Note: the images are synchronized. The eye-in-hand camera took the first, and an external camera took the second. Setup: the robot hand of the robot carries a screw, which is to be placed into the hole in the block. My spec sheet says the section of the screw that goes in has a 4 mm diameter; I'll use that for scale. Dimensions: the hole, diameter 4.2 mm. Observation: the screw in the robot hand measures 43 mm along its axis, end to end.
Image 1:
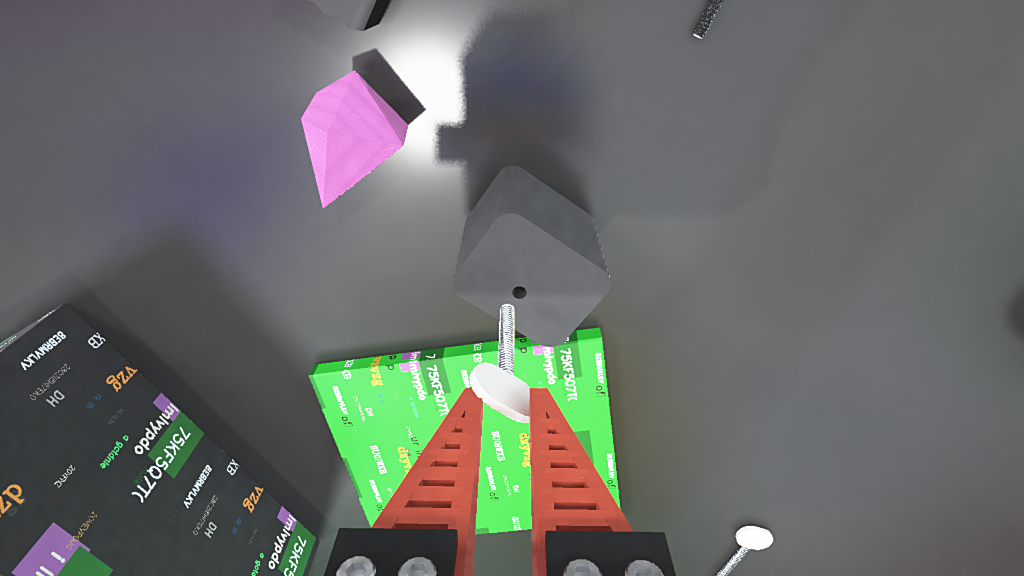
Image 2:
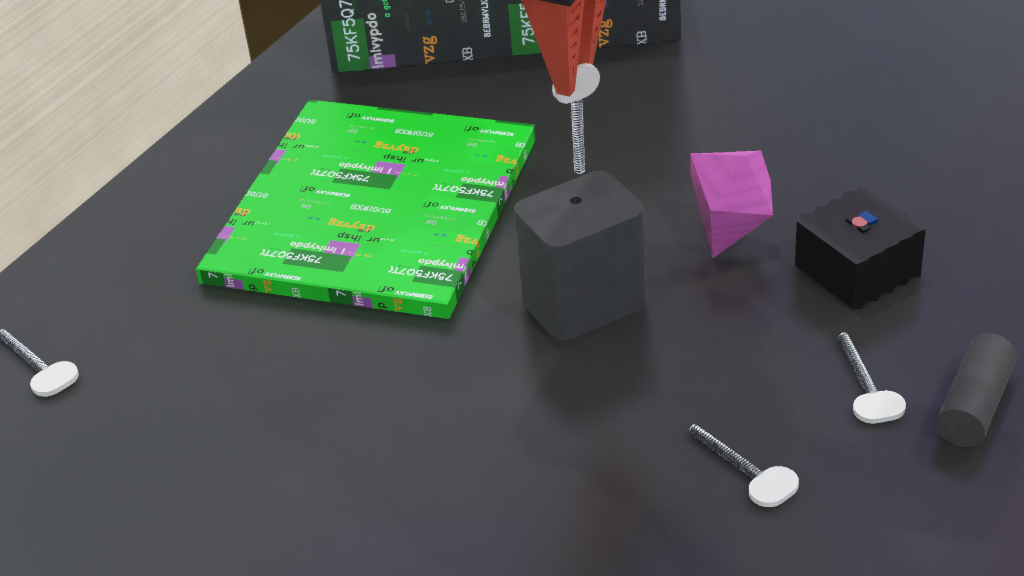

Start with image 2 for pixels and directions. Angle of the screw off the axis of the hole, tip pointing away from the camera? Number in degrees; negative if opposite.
+1
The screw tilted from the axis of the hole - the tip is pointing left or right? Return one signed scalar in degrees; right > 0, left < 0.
-1
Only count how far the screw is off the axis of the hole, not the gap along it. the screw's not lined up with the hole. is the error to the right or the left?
to the right
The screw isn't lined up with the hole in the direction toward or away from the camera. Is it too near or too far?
Too far
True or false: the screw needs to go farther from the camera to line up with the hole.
False
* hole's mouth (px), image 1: (519,292)
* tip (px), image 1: (507,309)
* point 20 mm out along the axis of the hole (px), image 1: (519,330)
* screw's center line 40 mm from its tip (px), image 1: (504,402)
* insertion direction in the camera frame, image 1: [0.02, -0.49, 0.87]
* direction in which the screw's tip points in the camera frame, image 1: [0.01, -0.48, 0.88]
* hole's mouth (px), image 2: (575,200)
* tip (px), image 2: (579,170)
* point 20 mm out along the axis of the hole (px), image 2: (572,154)
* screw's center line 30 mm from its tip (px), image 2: (576,99)
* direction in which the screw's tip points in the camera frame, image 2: [0.06, 0.76, 0.65]
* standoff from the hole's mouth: 10.7 mm
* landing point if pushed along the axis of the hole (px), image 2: (581,195)
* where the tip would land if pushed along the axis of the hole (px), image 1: (508,290)
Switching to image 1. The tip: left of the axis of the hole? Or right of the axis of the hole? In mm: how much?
left, 3.3 mm
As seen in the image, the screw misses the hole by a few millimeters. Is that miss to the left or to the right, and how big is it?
To the left, 3.3 mm
